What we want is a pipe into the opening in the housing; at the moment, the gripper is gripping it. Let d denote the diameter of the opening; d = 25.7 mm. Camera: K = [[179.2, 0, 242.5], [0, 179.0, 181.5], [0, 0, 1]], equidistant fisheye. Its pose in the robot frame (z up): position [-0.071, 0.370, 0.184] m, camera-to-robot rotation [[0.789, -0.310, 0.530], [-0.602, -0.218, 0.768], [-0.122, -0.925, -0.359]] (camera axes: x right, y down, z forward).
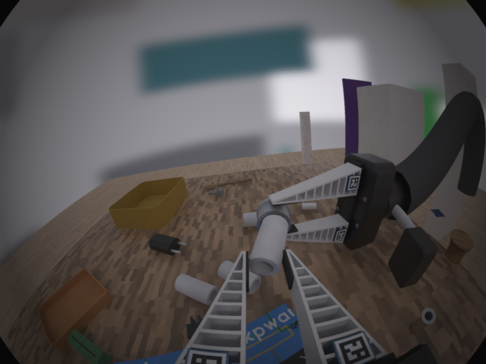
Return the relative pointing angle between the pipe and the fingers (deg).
22 degrees
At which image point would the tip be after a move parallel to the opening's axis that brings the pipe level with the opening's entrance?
[275, 223]
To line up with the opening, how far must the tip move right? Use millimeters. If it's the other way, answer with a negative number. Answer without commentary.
-1.3
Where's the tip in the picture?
[275, 225]
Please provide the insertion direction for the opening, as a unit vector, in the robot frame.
[0.72, 0.70, 0.00]
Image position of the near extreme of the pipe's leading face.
[274, 214]
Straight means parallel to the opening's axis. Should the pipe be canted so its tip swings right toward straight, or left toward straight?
Left
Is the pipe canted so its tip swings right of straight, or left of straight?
Right
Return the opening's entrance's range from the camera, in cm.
16.8 cm
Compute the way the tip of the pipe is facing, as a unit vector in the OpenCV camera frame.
[0.30, -0.48, 0.83]
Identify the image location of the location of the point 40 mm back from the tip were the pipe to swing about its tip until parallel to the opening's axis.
[275, 256]
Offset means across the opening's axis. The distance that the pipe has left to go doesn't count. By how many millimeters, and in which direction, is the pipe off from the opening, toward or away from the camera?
2.3 mm toward the camera
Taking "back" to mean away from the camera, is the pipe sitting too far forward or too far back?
too far forward
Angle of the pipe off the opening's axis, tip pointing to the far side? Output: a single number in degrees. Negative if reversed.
-7
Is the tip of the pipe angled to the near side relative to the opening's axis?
yes
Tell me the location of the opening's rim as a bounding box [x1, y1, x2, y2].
[260, 213, 287, 235]
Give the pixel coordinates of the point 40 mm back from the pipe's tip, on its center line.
[265, 259]
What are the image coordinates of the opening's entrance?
[273, 225]
